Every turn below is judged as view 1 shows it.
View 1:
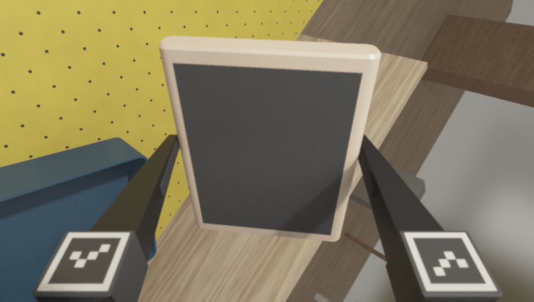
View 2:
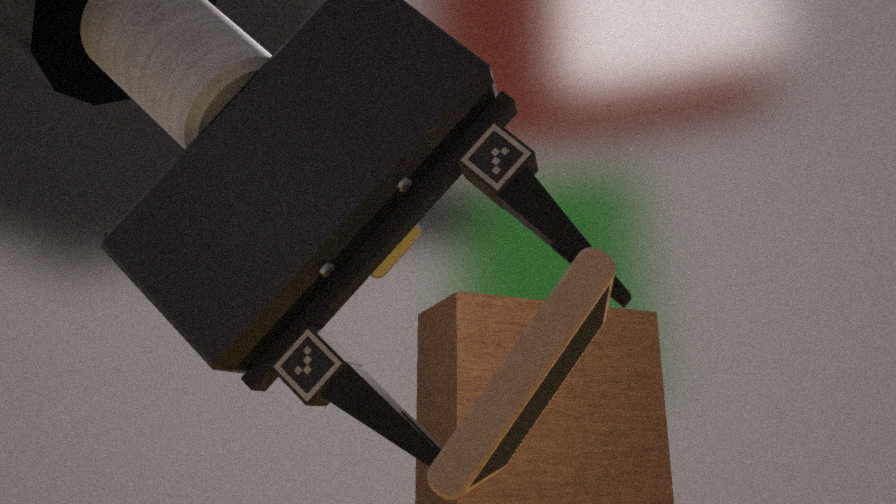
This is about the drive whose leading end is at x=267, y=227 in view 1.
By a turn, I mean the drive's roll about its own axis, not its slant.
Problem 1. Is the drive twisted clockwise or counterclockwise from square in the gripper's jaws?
Clockwise
